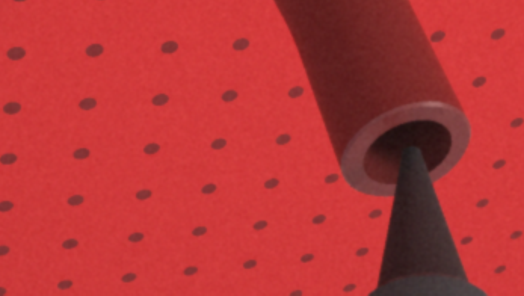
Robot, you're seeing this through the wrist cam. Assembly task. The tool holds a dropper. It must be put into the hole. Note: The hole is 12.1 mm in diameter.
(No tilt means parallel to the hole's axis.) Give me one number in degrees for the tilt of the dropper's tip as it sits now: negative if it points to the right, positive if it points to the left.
-15°

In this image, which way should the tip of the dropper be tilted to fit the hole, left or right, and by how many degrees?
Left, 15 degrees

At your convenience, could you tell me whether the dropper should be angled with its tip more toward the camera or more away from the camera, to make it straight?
Toward

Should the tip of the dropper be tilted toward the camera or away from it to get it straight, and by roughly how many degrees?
Toward the camera, 5°

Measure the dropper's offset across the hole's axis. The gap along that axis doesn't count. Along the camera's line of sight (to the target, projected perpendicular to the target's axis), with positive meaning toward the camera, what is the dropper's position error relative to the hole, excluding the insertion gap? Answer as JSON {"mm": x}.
{"mm": 1.7}

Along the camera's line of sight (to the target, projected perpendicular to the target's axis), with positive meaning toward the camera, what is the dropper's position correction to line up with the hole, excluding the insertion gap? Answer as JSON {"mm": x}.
{"mm": -1.7}

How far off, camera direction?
1.7 mm too close to the camera.
